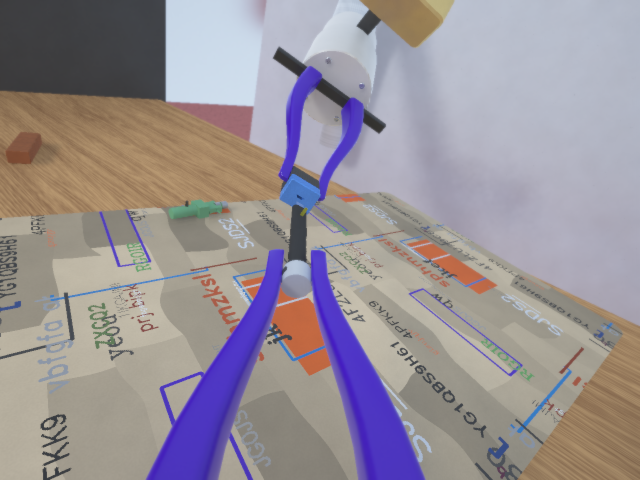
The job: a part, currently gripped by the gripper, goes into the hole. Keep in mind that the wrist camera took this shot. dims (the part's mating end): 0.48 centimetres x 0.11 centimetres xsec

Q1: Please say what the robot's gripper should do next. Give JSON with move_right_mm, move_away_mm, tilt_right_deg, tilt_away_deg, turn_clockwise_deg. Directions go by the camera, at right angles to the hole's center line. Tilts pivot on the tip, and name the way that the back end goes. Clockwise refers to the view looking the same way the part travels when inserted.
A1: {"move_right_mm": 0.0, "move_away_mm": 0.1, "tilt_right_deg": 0, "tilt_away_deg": 0, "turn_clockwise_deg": 0}
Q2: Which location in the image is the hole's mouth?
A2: (299, 197)
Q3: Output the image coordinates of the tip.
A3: (299, 204)
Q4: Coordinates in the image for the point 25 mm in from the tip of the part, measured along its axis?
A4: (298, 224)
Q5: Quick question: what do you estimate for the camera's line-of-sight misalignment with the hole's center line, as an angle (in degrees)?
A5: 23.5°
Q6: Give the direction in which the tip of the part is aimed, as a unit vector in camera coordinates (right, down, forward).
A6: [-0.04, -0.51, 0.86]
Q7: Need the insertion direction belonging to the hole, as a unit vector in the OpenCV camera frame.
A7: [-0.04, -0.51, 0.86]
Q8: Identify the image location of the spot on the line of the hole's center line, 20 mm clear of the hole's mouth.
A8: (299, 212)
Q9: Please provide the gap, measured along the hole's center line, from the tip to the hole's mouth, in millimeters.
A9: 9.2 mm
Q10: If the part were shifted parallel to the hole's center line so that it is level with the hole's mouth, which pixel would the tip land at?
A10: (299, 197)
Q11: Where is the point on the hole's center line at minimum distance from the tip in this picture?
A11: (299, 204)
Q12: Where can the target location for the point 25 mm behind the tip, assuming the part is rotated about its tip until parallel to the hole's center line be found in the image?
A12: (298, 224)
